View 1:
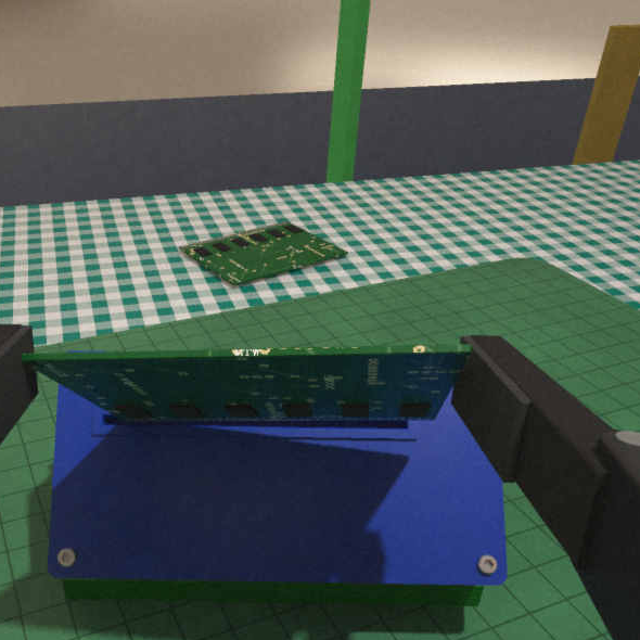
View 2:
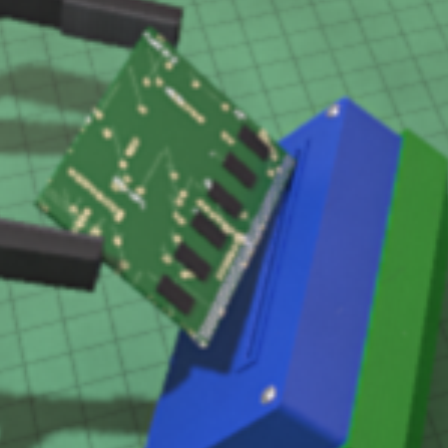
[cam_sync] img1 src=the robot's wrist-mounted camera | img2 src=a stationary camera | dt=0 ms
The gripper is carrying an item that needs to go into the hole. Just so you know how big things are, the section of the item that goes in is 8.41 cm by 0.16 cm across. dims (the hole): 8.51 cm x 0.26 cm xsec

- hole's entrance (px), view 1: (254, 421)
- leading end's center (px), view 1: (273, 418)
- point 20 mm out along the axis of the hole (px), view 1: (256, 408)
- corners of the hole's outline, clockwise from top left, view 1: (107, 415), (403, 419), (403, 428), (106, 424)
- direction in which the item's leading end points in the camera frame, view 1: [0.17, 0.19, 0.97]
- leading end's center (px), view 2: (253, 248)
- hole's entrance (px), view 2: (273, 247)
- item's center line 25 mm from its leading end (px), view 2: (192, 195)
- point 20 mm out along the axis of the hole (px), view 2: (223, 213)
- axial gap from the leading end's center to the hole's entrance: 7 mm
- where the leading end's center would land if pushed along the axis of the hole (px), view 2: (270, 259)
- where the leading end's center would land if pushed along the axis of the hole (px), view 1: (272, 422)

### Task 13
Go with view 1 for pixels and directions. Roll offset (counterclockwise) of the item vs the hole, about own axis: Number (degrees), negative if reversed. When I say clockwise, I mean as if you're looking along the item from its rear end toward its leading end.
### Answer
-0.7

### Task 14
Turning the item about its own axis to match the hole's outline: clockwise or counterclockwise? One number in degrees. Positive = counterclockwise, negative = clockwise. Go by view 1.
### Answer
0.7

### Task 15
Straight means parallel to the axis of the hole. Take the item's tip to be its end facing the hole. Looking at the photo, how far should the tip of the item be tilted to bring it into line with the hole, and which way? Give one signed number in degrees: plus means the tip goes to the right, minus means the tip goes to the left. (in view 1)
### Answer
-9.3°

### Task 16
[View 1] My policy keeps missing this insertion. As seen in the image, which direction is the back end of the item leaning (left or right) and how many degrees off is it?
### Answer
Left, 9.3 degrees

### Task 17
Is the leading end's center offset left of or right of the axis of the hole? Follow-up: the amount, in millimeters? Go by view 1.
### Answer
5 mm right
